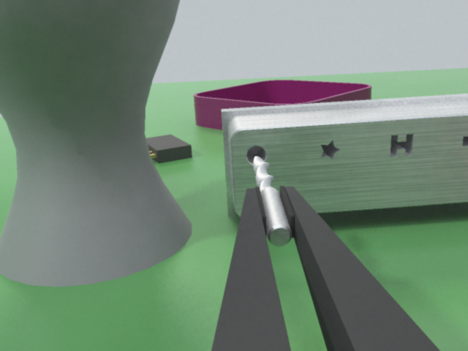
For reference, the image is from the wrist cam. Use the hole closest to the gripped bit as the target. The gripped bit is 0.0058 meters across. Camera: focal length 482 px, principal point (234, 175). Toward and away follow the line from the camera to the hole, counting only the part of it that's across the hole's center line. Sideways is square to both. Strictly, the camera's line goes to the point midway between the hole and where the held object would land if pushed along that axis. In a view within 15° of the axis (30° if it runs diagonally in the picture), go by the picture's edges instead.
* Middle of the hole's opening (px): (256, 155)
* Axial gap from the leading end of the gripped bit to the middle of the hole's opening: 13.9 mm
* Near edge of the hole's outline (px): (253, 146)
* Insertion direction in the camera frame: [-0.06, -0.30, 0.95]
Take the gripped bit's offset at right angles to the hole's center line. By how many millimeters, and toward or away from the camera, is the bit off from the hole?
1.0 mm toward the camera.
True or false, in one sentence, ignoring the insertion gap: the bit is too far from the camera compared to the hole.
False, it is not too far from the camera.
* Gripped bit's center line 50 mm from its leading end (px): (274, 216)
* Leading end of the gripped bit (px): (260, 162)
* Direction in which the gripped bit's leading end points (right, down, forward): [-0.02, -0.31, 0.95]
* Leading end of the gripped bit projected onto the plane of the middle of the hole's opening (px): (256, 152)
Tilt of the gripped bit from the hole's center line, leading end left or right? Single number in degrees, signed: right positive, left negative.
2.1
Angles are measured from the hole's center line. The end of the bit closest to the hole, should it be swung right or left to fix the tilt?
It should be swung left.
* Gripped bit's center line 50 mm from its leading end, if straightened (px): (281, 214)
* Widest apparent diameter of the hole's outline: 19 px
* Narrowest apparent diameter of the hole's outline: 18 px
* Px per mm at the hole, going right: 2.6
